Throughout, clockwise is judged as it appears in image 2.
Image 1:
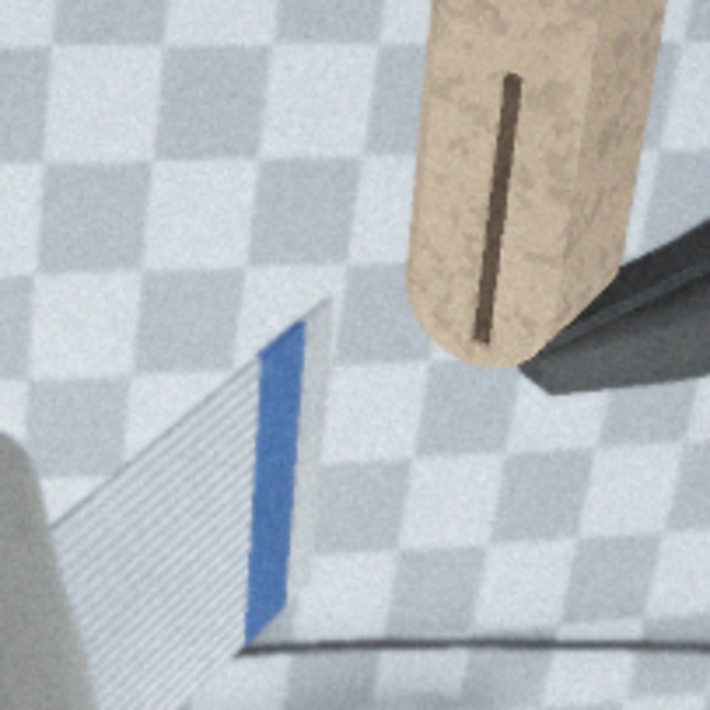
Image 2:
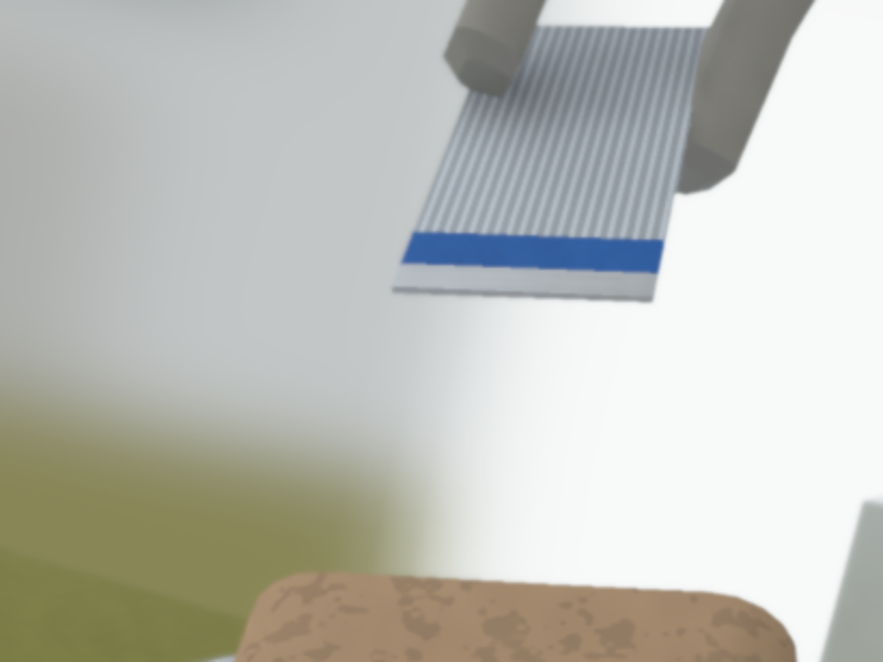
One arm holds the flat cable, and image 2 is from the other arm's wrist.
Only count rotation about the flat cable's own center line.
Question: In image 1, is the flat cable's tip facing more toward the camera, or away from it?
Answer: Away
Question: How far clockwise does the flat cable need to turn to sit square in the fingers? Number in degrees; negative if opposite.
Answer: 28
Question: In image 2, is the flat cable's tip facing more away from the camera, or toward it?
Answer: Toward
